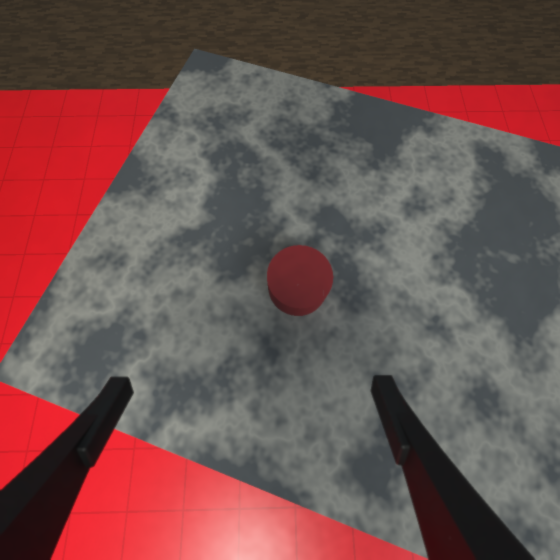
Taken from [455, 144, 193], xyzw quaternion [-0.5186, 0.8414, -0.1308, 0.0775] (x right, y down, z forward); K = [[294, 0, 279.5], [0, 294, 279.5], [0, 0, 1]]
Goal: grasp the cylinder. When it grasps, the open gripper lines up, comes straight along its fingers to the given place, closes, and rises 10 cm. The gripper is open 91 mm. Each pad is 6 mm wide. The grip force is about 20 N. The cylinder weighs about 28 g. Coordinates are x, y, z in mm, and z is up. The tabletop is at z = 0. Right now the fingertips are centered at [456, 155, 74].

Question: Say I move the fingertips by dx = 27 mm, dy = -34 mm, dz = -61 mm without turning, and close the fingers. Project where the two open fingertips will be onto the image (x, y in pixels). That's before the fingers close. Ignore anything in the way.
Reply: [218, 313] and [365, 312]

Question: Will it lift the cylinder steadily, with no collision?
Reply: No.

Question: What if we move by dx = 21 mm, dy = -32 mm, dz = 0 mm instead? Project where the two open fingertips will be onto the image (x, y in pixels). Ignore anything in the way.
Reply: [190, 299] and [409, 298]

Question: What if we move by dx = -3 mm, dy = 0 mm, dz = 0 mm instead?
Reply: [134, 391] and [375, 390]
